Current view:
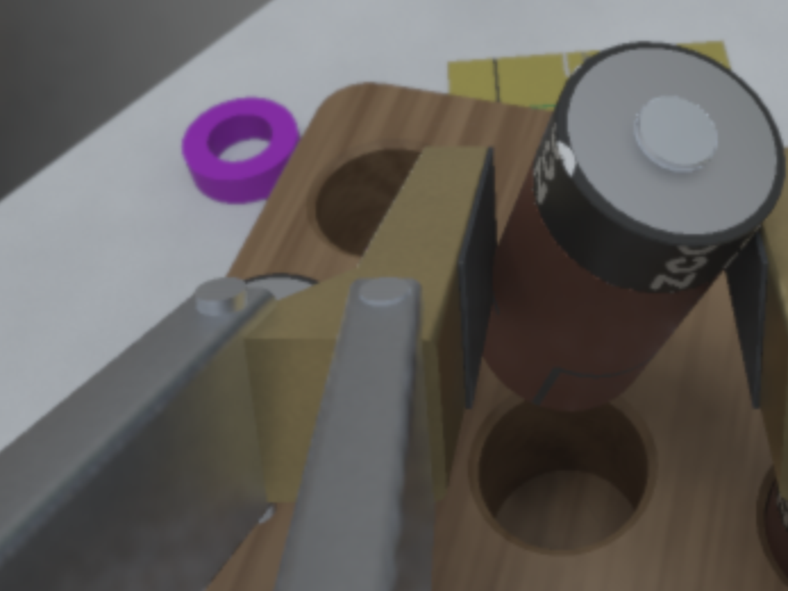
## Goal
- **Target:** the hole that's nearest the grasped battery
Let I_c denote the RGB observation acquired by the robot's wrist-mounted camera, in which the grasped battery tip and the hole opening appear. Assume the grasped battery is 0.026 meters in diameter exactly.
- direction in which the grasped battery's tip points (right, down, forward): [-0.28, 0.52, 0.81]
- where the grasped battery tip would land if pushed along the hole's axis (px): [566, 420]

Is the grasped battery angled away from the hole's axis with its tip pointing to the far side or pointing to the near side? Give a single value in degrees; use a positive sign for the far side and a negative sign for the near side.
10

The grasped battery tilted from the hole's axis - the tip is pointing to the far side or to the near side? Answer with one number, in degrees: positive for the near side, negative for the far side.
-10
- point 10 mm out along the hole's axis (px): [562, 432]
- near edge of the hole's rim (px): [566, 546]
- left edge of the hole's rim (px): [477, 466]

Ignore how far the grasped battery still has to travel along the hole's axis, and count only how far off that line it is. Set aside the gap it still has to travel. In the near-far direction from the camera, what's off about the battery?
It's too far from the camera.

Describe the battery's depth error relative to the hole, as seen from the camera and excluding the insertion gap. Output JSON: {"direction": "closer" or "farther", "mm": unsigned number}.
{"direction": "farther", "mm": 7}
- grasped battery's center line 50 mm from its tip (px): [674, 136]
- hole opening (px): [563, 462]
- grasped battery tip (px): [562, 324]
